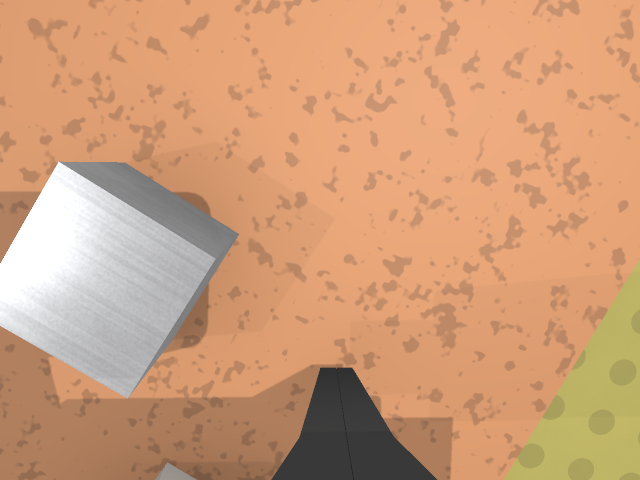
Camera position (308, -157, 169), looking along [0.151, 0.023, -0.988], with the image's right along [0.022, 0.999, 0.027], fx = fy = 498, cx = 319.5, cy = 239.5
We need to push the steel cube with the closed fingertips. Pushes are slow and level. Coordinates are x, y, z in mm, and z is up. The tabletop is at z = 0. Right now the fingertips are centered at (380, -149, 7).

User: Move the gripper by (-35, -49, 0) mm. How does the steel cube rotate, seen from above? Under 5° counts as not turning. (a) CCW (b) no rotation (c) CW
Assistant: b

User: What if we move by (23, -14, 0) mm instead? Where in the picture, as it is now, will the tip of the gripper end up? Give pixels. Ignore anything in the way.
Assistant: (296, 438)

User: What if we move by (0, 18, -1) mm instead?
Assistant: (388, 373)

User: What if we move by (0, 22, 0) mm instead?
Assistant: (399, 374)
